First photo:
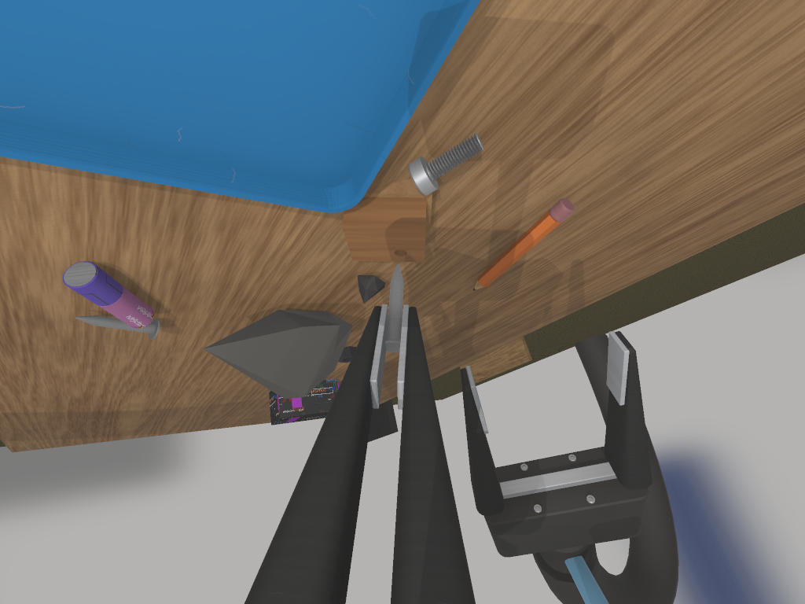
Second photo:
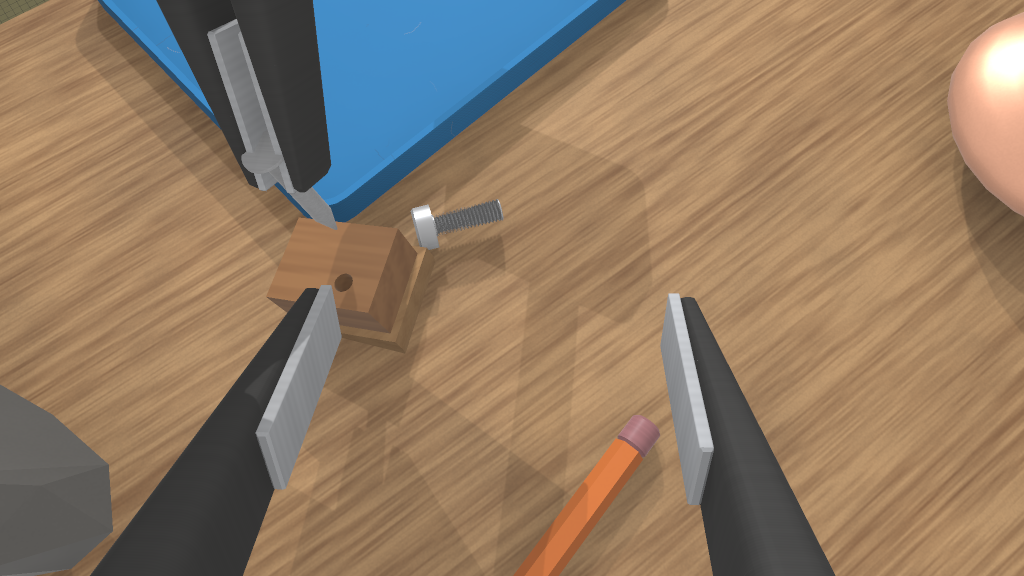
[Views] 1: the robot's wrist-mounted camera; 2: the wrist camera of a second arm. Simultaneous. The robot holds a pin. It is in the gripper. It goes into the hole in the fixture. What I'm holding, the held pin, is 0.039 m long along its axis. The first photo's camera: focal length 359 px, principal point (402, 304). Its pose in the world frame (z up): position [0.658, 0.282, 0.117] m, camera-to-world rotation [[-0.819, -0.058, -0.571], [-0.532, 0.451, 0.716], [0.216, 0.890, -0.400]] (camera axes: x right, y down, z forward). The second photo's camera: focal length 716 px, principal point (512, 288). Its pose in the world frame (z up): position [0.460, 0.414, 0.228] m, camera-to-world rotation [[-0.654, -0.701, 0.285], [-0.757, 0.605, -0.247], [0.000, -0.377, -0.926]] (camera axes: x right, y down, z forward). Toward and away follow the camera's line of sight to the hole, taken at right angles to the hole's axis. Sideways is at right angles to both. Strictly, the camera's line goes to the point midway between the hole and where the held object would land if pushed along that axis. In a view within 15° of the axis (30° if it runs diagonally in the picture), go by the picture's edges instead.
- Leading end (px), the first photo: (398, 264)
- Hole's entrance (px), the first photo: (400, 253)
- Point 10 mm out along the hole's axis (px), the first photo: (399, 270)
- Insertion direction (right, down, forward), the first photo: [0.04, -0.91, 0.40]
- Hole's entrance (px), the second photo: (343, 282)
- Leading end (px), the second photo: (336, 228)
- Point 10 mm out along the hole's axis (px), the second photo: (328, 268)
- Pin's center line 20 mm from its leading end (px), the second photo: (302, 192)
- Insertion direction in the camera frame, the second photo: [0.25, 0.42, 0.87]
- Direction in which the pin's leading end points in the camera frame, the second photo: [0.25, 0.43, 0.87]
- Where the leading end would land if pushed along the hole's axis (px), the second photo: (355, 249)
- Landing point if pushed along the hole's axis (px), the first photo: (399, 239)
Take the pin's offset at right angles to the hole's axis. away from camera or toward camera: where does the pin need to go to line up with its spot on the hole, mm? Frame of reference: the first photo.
away from camera, 11.6 mm
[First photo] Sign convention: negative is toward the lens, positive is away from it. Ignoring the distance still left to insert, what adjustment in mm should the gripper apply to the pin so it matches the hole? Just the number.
11.6
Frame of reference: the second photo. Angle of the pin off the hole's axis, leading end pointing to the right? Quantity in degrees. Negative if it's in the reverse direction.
-0.4
